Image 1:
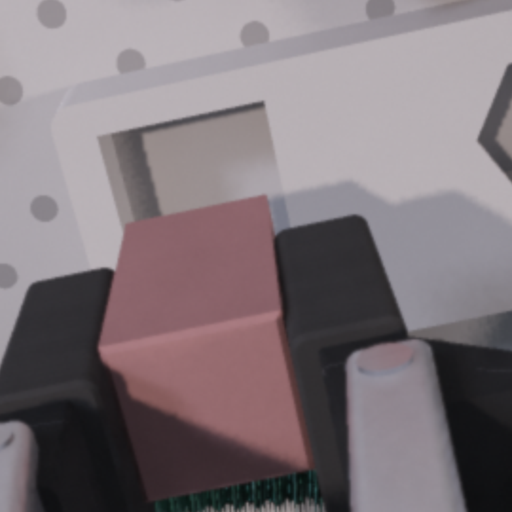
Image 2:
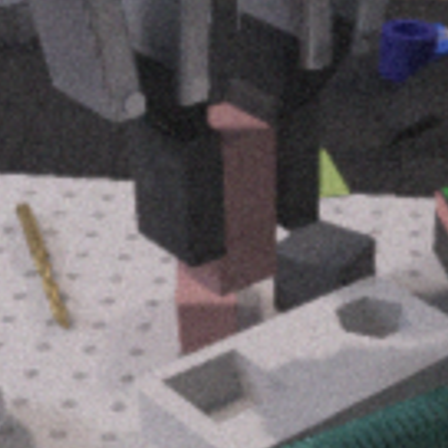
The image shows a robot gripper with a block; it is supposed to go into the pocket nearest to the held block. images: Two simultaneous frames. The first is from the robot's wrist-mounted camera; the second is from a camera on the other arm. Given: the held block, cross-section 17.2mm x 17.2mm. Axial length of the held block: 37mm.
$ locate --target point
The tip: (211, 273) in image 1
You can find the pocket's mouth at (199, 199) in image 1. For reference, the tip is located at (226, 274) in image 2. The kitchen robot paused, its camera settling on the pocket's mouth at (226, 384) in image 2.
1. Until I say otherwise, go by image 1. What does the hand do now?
It's lined up and straight, so push it straight in.
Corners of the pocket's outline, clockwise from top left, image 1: (96, 136), (264, 100), (297, 259), (138, 291)
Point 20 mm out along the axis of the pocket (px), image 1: (196, 245)
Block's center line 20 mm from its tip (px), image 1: (210, 339)
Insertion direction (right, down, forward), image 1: [-0.03, -0.42, 0.91]
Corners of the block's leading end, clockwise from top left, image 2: (180, 271), (232, 251), (273, 276), (220, 298)
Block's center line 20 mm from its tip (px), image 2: (223, 196)
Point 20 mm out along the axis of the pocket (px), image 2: (222, 318)
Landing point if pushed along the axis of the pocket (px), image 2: (232, 381)
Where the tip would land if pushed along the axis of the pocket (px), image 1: (213, 196)
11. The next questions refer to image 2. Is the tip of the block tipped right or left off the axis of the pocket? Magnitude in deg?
0°
